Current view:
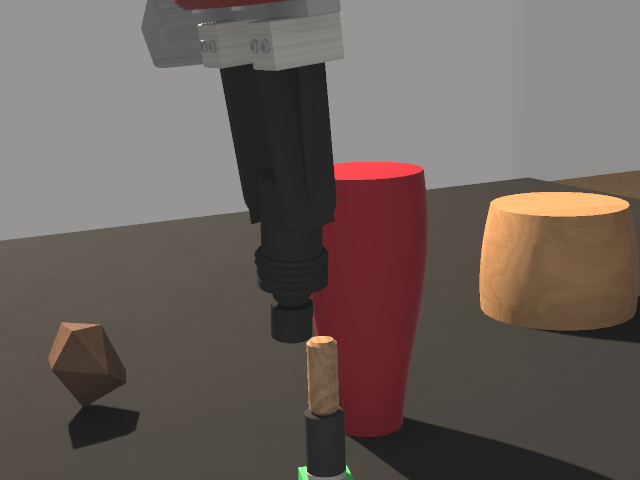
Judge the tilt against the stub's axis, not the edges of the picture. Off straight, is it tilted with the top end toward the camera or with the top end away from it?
Top toward

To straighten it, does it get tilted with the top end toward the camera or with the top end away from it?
Top away

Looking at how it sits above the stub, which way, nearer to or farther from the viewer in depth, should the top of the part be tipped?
Away from the viewer

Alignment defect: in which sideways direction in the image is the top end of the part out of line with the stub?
Right

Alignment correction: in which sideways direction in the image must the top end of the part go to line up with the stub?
Left

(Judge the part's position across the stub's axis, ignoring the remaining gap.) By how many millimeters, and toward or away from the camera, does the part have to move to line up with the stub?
6.2 mm away from the camera.

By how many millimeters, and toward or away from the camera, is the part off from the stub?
6.2 mm toward the camera.

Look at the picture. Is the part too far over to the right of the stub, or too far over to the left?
left
